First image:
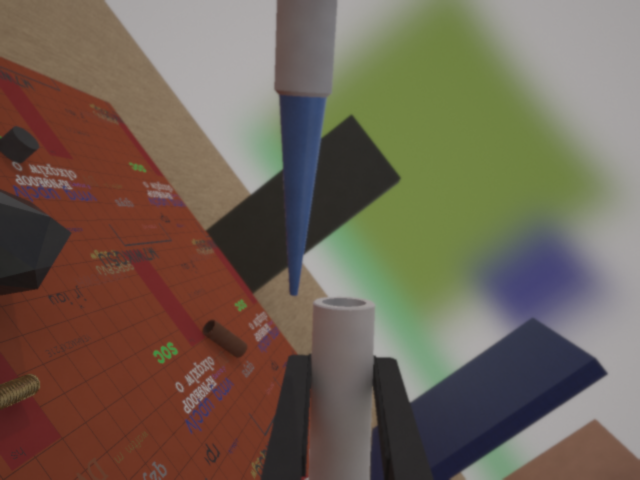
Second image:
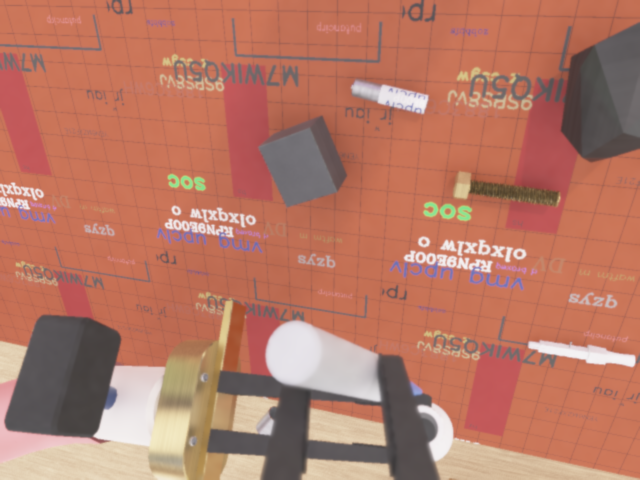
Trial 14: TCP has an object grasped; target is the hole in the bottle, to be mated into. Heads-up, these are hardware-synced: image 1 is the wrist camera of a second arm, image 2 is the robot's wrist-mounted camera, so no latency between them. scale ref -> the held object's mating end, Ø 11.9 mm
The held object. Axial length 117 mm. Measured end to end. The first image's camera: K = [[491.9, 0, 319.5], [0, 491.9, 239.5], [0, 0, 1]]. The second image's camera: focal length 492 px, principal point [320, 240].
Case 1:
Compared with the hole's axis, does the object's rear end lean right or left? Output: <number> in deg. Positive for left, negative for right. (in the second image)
13.9

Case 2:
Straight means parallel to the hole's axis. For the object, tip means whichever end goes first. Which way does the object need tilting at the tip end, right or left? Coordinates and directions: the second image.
Left

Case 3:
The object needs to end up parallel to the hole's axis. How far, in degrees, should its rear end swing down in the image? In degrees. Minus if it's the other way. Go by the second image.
-0.7

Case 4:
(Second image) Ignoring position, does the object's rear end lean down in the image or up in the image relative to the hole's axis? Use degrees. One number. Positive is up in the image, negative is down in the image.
-0.7

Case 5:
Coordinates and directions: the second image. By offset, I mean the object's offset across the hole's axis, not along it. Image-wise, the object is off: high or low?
High
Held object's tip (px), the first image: [293, 294]
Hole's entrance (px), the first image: [344, 302]
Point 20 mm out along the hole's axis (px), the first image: [346, 231]
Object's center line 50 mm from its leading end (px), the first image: [302, 109]
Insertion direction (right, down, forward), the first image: [-0.03, 1.00, 0.07]
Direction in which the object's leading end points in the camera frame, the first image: [-0.06, 0.95, 0.30]
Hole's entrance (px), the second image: [423, 427]
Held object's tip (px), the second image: [419, 391]
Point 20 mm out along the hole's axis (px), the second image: [423, 425]
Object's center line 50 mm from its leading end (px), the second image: [382, 380]
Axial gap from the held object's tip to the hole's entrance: 2.2 mm
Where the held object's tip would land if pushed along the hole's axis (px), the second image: [419, 392]
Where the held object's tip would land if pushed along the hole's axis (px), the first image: [293, 302]

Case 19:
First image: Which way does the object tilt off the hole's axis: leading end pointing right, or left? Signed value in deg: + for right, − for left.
-1.9
